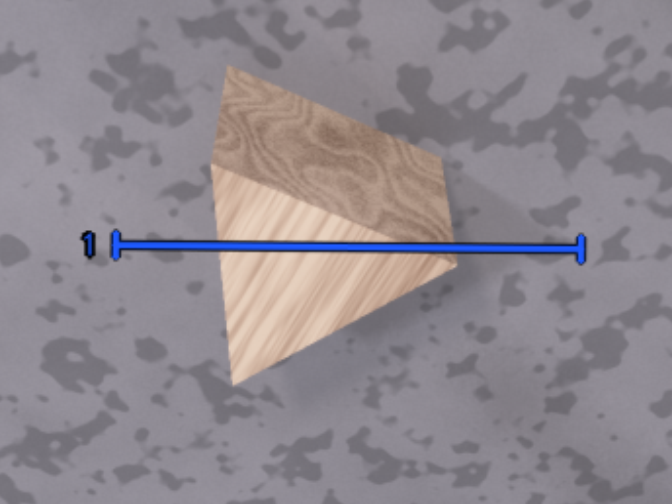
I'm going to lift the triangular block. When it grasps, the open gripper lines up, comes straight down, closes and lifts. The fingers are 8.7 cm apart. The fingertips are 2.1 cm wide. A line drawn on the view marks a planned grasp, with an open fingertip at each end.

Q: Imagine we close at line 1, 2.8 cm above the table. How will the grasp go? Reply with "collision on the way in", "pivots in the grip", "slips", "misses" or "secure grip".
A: secure grip
